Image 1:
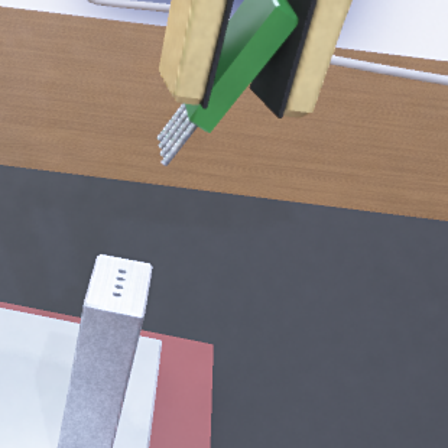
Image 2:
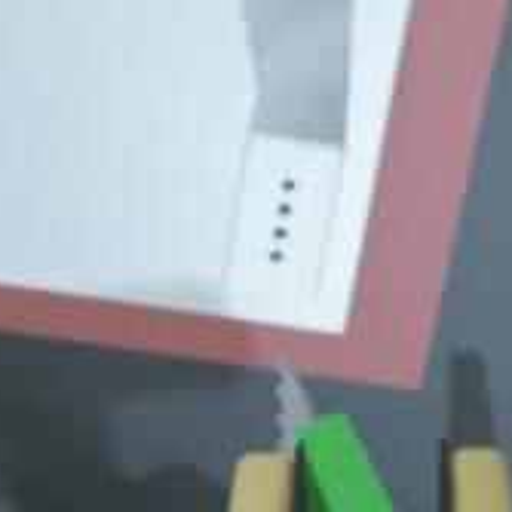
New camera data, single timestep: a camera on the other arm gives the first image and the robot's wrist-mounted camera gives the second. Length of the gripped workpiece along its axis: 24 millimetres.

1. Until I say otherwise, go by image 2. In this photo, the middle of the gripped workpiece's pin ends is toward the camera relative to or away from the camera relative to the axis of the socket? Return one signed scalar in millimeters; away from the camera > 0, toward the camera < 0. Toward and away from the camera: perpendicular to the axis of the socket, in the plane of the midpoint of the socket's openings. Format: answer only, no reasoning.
-0.4
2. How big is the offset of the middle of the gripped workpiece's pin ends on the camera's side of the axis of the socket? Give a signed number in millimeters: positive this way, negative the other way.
+0.4
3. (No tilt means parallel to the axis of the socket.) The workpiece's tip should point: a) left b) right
b
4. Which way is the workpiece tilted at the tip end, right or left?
Left
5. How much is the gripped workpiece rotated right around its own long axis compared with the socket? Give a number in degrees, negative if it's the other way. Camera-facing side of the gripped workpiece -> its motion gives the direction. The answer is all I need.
-10
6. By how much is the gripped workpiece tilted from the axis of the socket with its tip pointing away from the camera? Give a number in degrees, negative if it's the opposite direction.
-1
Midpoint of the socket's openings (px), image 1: [119, 282]
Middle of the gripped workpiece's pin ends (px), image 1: [161, 151]
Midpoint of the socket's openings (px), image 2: [282, 222]
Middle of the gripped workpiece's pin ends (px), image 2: [284, 403]
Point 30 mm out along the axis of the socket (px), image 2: [243, 504]
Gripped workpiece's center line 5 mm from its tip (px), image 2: [308, 457]
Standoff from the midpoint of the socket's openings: 21.5 mm
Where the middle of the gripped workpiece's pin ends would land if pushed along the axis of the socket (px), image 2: [303, 220]
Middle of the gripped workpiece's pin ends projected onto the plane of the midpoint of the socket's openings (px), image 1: [132, 283]
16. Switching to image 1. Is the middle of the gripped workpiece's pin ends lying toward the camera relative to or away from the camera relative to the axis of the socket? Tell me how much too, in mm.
Away, 0.5 mm
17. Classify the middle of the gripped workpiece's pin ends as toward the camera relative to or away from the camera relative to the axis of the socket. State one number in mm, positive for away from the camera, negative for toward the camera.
+0.5
